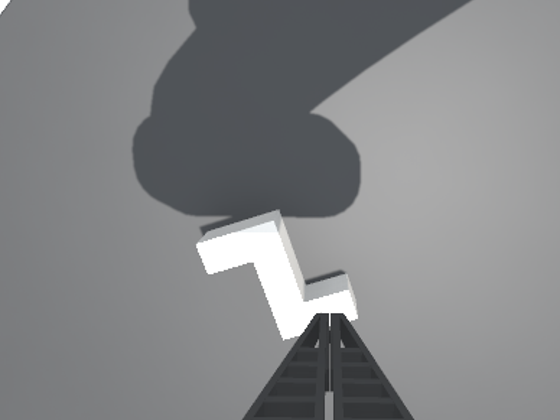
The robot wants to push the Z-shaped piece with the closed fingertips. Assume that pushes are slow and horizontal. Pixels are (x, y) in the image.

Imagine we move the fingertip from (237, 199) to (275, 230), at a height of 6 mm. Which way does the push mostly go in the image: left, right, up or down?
right

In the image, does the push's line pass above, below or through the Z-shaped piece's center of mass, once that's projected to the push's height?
Above it

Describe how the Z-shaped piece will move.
It slides, and turns clockwise by about 15° (seen from above).
